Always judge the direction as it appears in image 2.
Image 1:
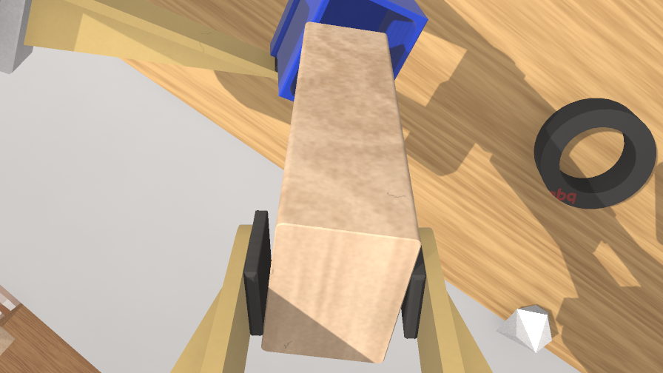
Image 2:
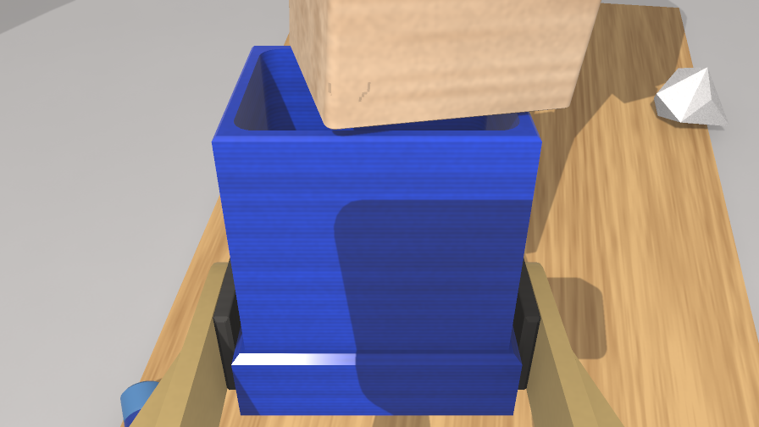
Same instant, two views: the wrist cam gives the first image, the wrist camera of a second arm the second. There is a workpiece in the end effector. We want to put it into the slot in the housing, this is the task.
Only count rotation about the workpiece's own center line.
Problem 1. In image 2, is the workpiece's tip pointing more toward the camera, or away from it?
away
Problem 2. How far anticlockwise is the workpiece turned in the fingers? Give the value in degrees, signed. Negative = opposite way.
-8
